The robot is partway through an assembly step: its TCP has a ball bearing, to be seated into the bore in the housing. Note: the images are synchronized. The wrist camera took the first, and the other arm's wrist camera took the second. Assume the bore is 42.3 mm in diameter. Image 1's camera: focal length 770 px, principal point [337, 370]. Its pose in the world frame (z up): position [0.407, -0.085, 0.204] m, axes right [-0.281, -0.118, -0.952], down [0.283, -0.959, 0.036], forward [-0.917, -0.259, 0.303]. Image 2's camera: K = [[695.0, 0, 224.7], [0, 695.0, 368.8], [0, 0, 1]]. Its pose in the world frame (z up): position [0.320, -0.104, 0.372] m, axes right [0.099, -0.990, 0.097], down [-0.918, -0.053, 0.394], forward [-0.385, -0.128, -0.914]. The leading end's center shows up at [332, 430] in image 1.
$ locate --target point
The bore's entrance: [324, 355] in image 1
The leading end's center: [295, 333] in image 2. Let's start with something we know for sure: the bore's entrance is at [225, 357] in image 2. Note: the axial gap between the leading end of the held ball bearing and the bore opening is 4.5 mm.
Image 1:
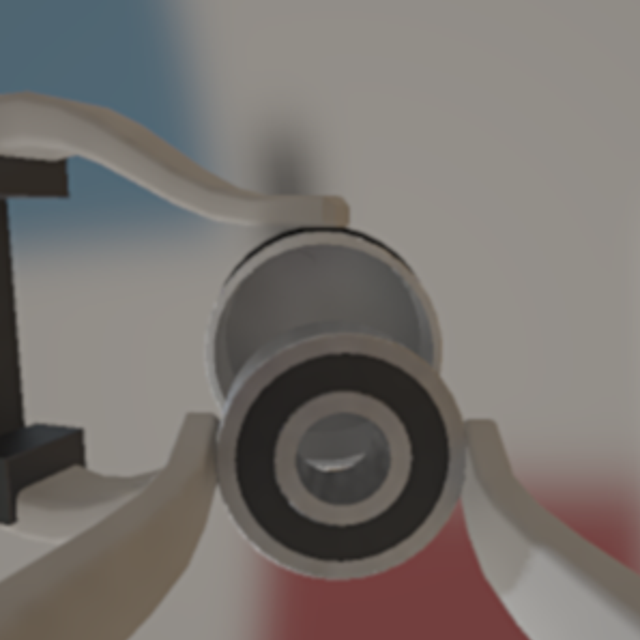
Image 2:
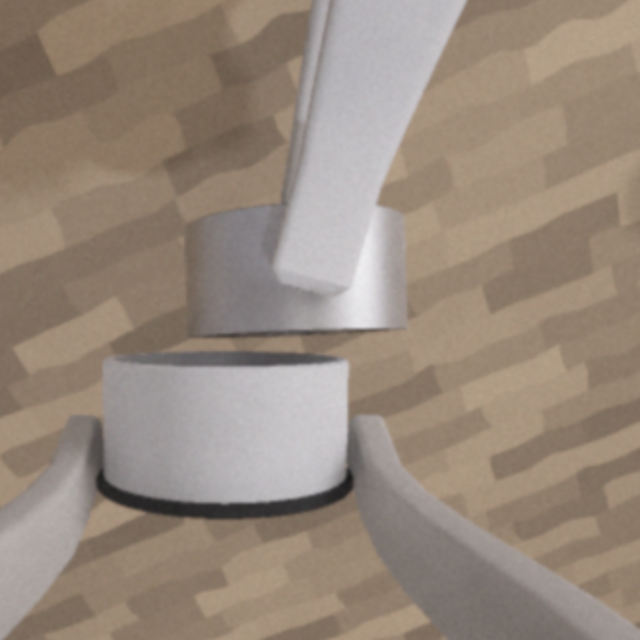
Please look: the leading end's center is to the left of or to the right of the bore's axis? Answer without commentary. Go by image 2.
Right
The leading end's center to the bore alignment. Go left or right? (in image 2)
Left
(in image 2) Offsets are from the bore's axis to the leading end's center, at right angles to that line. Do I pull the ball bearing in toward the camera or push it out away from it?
Pull it in toward the camera, 2 mm.
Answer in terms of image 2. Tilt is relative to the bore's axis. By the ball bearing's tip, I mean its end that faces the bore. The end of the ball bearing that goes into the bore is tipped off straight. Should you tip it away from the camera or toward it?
away
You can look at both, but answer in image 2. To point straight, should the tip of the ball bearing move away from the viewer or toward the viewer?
away
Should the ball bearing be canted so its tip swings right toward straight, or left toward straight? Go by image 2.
Left
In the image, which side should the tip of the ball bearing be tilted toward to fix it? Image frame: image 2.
Left
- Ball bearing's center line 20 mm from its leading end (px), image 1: [343, 458]
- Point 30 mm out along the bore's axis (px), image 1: [325, 390]
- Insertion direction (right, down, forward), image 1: [-0.03, -0.20, 0.98]
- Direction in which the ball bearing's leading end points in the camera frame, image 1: [-0.09, -0.16, 0.98]
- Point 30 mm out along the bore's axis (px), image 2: [225, 196]
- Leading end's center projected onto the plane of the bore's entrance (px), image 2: [295, 357]
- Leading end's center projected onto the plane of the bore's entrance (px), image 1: [332, 423]
